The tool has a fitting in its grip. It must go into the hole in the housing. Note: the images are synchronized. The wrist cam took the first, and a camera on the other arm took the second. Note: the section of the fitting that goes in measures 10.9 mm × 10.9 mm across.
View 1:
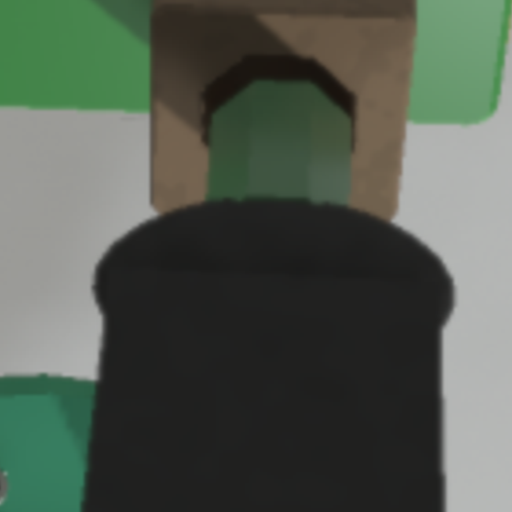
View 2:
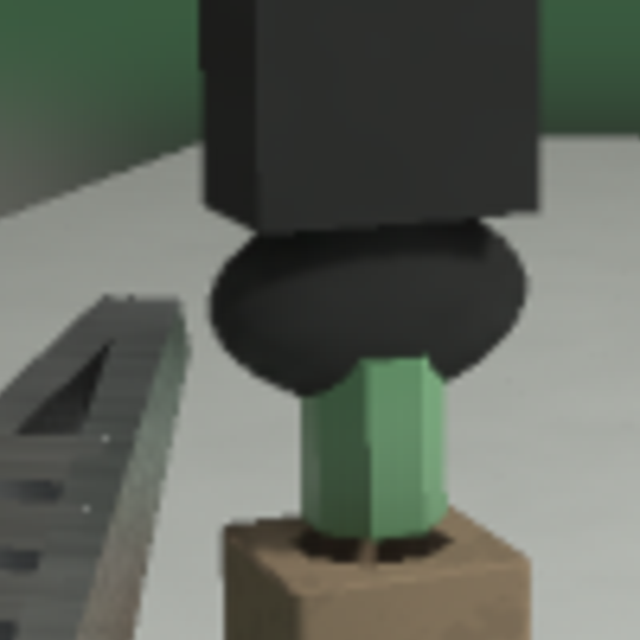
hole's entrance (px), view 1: (277, 121)
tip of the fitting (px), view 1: (280, 136)
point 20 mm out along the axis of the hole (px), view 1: (269, 285)
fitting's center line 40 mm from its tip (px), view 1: (262, 498)
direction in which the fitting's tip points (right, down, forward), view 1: [0.08, -0.76, 0.64]
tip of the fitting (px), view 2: (374, 520)
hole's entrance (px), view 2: (371, 541)
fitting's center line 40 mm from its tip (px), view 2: (367, 28)
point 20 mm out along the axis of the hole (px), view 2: (366, 300)
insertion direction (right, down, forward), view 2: [0.00, 0.97, 0.25]
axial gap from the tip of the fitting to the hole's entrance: 1.7 mm
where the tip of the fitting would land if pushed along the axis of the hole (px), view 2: (375, 540)
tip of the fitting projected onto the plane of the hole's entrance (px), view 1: (281, 123)
